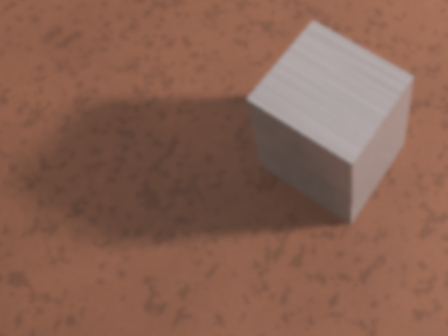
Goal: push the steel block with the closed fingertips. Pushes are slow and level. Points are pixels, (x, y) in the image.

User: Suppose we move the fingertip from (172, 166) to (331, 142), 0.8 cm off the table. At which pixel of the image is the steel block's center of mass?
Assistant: (332, 124)

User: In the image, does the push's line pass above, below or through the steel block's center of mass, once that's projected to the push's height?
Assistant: Through it

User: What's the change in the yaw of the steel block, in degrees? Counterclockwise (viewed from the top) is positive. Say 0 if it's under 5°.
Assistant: 0
